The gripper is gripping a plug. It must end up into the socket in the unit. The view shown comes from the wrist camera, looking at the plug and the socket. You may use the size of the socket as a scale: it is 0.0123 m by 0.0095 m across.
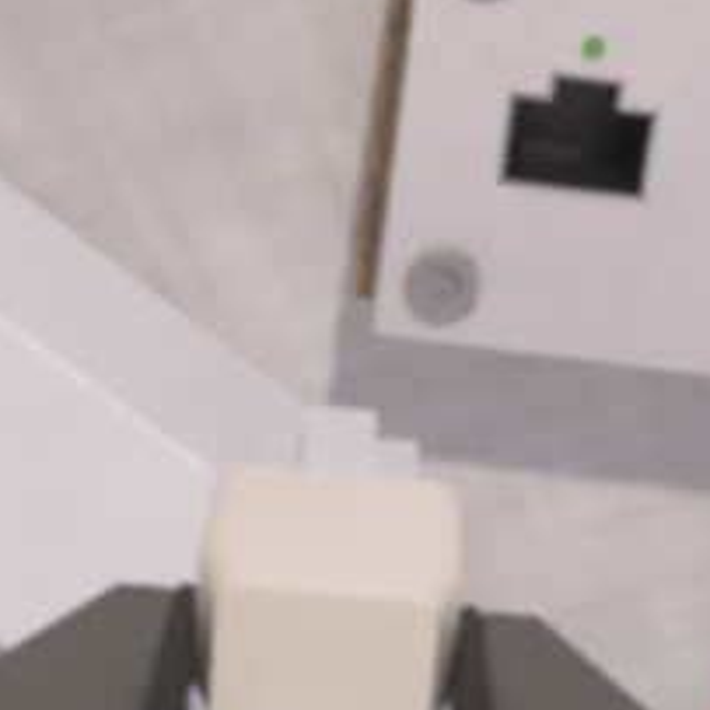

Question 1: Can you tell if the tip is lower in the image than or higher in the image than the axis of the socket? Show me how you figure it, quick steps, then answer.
Tip at (337, 475), socket at (578, 147)
Gap along the axis ≈ 36.8 mm
Pushed straight in, it lands at (347, 350)
Its miss has a component of 202.5 px down in the image
Scale that way ≈ 11.13 px/mm
Offset = 202.5 / 11.13 = 18.2 mm
Answer: lower
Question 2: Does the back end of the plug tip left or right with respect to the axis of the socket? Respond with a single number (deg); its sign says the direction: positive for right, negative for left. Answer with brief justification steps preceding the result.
Tip at (337, 475)
30 mm back along its center line: (324, 647)
If it were straight, that would be at (325, 618)
The difference has a component of 1.6 px left
At about 15.61 px/mm, that's 1.6 / 15.61 = 0.1 mm
Its back end leans asin(0.1 / 30) = 0° that way
Answer: 0
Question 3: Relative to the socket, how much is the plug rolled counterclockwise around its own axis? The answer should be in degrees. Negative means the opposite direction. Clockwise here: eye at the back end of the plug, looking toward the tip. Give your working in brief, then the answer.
Across its tip, its midline runs from (260, 469) to (413, 481)
Matched to the socket, that would run from (260, 465) to (413, 484)
So it's rolled about 3° counterclockwise
Answer: 3
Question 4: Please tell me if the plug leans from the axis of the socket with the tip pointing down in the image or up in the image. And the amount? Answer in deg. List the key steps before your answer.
Tip at (337, 475)
30 mm back along its center line: (324, 647)
If it were straight, that would be at (325, 618)
The difference has a component of 29.8 px down in the image
At about 14.54 px/mm, that's 29.8 / 14.54 = 2.0 mm
Its back end leans asin(2.0 / 30) = 4° that way, so its tip points up in the image
Answer: 4° up
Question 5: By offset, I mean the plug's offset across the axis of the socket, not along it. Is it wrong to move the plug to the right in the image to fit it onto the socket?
No
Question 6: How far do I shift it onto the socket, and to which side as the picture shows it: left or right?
20.3 mm to the right
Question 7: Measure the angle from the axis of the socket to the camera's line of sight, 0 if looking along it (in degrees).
11
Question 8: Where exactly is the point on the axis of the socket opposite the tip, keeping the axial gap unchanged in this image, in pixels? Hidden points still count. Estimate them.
(612, 237)
